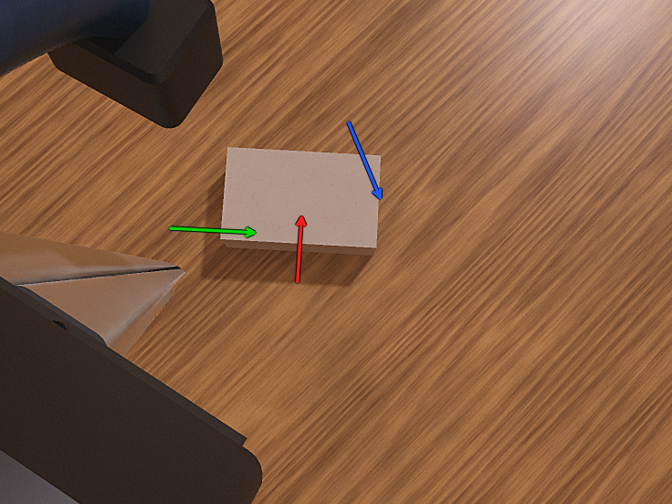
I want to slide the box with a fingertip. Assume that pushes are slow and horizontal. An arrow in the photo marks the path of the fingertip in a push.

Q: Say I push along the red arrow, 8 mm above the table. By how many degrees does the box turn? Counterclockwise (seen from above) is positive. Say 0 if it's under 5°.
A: 0
